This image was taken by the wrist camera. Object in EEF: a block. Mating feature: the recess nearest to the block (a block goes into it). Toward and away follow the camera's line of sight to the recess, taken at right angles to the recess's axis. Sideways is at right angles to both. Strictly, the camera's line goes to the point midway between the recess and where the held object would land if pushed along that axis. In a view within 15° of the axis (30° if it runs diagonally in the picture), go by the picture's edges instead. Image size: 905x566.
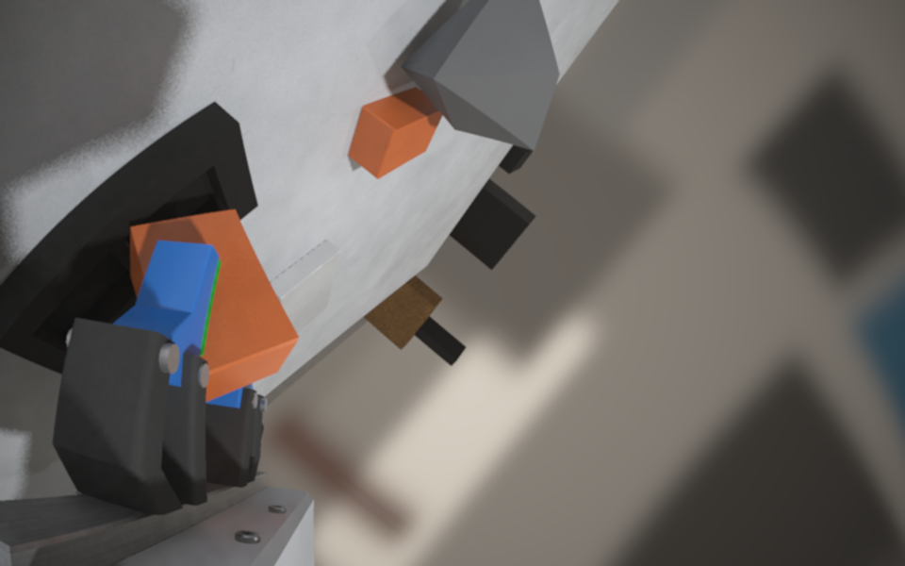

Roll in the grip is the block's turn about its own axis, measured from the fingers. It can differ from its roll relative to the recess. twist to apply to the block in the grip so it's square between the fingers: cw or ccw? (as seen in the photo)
ccw

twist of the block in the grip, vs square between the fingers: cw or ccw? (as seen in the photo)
cw

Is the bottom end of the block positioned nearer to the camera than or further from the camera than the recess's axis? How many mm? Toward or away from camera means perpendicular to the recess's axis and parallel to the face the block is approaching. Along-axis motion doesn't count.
3.4 mm nearer

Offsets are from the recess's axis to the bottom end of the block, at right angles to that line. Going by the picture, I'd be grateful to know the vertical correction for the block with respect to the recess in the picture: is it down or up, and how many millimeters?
Up, 3.3 mm

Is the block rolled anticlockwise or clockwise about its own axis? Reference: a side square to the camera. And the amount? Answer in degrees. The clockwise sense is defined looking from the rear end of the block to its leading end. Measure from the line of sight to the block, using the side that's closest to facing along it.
18 degrees clockwise

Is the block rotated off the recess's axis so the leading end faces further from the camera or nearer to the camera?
Further

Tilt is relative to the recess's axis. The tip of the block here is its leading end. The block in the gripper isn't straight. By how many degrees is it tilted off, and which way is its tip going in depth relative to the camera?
2°, tip away from the camera

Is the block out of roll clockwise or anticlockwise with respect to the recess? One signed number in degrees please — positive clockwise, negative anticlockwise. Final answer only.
26

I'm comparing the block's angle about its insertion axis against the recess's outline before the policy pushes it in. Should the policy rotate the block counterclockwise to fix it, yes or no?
Yes.
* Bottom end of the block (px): (179, 240)
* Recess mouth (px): (180, 223)
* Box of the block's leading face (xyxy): [132, 209, 231, 272]
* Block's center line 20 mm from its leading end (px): (202, 300)
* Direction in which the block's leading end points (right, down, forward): [-0.56, -0.80, 0.21]
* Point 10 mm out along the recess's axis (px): (198, 244)
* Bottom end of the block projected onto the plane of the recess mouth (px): (167, 225)
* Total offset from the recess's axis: 4.8 mm
